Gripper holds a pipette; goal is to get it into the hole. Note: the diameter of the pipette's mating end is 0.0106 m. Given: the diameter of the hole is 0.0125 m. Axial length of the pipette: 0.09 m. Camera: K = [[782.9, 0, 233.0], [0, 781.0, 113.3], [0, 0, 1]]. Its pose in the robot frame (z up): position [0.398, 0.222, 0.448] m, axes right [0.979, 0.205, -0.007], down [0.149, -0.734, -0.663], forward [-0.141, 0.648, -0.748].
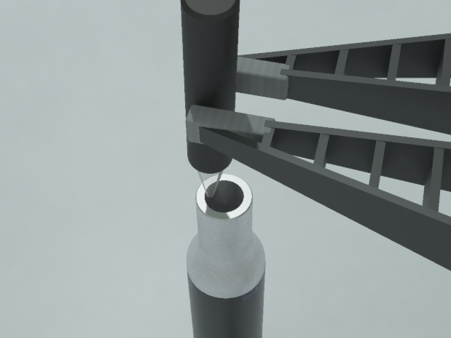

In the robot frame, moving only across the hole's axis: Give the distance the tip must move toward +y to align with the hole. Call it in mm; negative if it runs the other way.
0.6

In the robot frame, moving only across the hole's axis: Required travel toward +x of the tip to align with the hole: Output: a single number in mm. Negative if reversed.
4.4

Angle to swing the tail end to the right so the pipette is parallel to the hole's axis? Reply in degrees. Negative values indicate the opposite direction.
-2

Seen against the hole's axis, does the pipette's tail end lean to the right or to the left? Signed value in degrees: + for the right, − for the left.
2

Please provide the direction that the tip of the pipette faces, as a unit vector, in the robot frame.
[-0.05, 0.10, -0.99]

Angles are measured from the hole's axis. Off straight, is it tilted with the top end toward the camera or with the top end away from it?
Top toward

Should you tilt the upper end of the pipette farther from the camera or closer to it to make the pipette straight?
farther

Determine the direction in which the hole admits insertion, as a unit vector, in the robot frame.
[0.00, 0.00, -1.00]

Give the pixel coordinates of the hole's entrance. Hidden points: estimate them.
[224, 196]

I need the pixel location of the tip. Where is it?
[210, 194]

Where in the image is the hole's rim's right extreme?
[243, 195]

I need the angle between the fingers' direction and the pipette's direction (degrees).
86 deg

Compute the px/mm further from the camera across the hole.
2.6

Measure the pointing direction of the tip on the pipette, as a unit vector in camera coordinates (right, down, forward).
[-0.02, 0.58, 0.82]

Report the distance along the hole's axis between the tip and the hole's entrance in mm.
0.3 mm

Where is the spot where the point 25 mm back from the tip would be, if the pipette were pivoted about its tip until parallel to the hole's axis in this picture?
[207, 144]

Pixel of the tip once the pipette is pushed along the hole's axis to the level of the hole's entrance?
[210, 195]

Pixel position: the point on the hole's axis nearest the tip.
[224, 195]
